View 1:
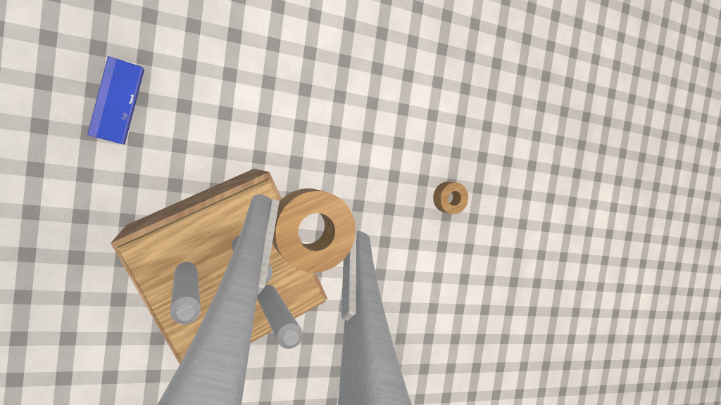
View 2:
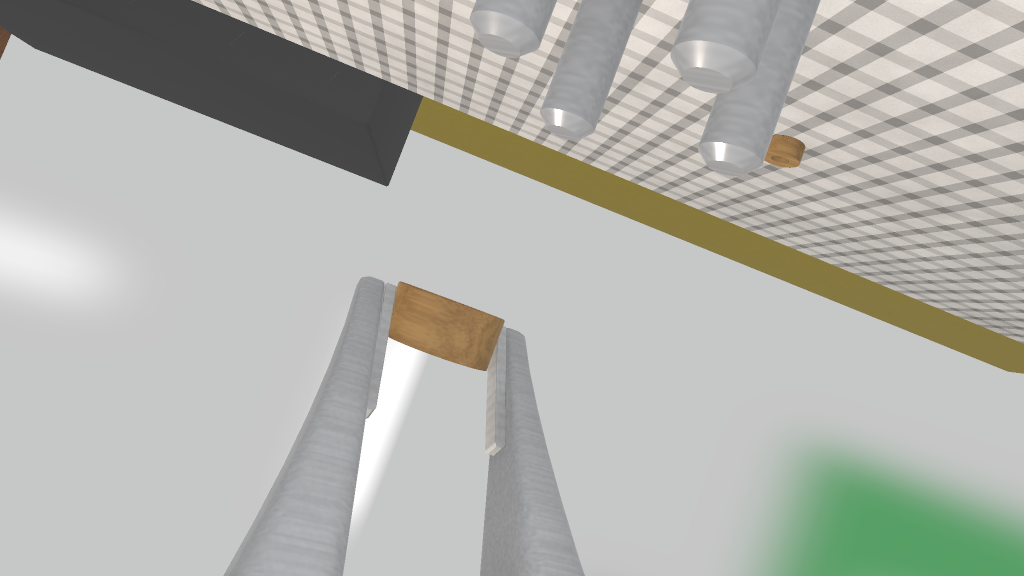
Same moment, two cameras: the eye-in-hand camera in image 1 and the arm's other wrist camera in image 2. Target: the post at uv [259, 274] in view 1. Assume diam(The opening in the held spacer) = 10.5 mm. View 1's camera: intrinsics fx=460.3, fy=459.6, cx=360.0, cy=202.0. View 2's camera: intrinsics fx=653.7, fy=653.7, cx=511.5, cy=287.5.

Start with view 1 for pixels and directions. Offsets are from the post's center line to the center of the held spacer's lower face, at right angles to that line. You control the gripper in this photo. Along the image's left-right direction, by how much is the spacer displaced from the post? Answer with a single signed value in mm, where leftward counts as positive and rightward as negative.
-10 mm
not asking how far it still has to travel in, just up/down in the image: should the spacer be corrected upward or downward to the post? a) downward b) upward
a
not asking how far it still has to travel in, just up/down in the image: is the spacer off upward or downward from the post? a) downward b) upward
b
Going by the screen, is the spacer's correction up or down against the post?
The correction is down on the screen.
